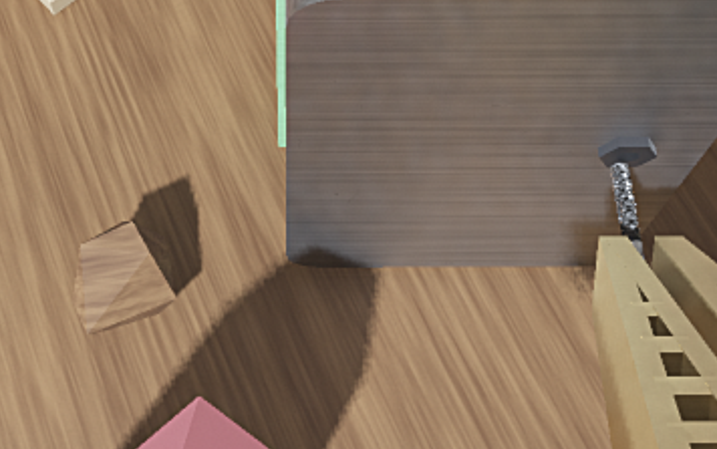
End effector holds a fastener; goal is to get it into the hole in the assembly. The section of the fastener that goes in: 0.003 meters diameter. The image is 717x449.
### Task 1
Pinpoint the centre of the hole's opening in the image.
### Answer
(628, 157)
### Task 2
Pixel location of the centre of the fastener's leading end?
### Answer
(619, 166)
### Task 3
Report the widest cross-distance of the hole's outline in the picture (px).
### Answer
23
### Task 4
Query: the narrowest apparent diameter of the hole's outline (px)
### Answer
9
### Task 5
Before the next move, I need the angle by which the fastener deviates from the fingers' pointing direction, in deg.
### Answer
41
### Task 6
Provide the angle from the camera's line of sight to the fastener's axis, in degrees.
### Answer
67
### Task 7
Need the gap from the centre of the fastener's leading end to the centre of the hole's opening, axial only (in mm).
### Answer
0.2
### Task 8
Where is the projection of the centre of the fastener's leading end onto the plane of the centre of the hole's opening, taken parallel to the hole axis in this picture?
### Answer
(619, 166)
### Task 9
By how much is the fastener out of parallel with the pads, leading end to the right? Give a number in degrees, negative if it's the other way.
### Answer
0
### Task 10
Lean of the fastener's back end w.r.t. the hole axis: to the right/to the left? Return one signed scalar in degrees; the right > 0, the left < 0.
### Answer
0
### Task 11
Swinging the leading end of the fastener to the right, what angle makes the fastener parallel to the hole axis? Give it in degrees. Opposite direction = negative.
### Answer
0
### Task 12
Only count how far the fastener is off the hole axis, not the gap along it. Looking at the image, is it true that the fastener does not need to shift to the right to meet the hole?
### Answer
No
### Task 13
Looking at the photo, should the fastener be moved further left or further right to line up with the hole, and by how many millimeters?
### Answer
Further right, 1.6 mm
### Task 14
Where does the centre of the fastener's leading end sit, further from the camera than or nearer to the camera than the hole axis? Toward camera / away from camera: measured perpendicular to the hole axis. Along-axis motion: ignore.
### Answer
Further
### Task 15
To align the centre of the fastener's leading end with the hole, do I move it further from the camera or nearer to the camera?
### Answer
Nearer
